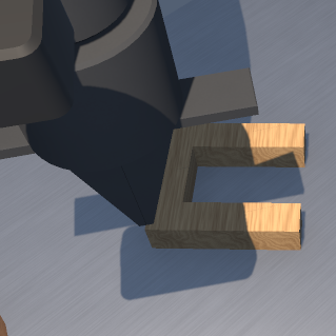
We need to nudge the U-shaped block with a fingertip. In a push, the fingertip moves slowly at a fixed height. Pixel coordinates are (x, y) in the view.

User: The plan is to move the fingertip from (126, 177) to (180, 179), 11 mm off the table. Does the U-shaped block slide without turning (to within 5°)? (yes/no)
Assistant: yes
